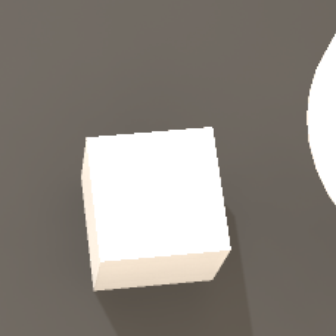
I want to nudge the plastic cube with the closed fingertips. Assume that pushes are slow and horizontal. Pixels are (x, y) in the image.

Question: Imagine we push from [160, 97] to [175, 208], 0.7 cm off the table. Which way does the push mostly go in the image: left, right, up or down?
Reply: down

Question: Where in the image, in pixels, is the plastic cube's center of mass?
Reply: [151, 211]

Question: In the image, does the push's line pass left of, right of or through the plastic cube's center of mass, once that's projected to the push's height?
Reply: Right of it

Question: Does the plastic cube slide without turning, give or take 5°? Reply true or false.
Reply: false
